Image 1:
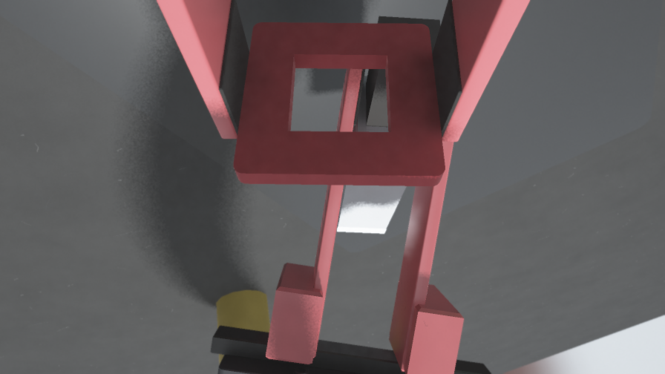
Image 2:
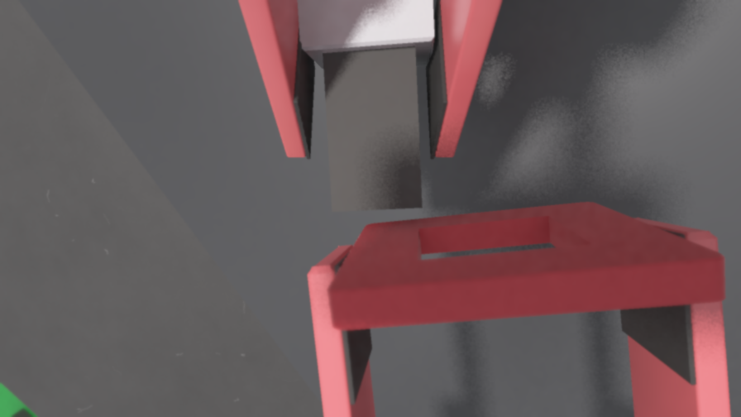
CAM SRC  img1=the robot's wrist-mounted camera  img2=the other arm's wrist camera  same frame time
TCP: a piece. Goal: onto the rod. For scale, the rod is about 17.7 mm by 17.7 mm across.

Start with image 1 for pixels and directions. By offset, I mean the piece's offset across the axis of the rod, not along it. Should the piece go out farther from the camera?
Yes
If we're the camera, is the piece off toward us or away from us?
toward us
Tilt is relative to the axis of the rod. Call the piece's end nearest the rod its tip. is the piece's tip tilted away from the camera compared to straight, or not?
no
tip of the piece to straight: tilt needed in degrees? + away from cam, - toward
+3°
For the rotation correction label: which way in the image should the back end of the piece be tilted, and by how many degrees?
Right, 4°
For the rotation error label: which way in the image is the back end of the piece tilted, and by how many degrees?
Left, 4°
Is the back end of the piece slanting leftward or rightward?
It slants leftward.
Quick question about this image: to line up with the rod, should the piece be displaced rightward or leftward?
It should be displaced rightward.
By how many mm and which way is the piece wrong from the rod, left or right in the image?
15 mm left
